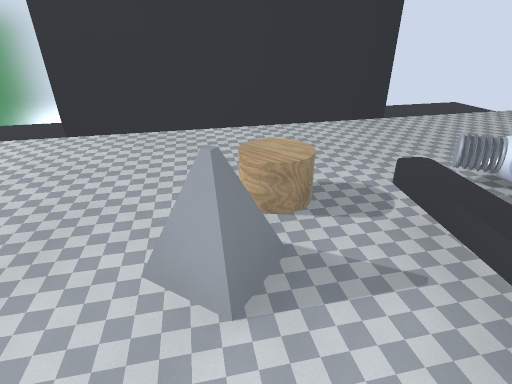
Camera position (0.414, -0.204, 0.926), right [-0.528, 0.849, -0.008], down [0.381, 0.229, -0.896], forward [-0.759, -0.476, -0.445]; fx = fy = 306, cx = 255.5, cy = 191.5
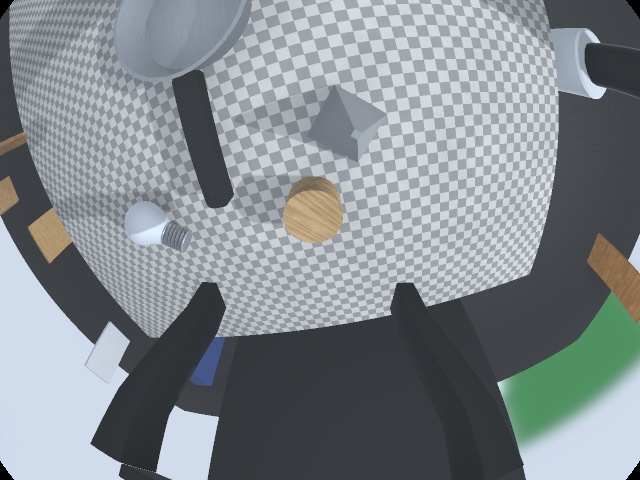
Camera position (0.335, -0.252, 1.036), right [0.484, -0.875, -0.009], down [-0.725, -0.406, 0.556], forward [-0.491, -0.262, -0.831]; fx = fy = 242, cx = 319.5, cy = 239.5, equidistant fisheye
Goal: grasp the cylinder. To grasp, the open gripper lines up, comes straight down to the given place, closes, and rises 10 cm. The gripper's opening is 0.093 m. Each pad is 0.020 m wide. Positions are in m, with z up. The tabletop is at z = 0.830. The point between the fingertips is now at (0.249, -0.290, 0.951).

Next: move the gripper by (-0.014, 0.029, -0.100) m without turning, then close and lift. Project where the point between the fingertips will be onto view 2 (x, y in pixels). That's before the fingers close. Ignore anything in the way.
(275, 208)

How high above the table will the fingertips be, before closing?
0.021 m

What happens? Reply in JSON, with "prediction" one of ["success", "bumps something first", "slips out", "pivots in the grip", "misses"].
{"prediction": "bumps something first"}
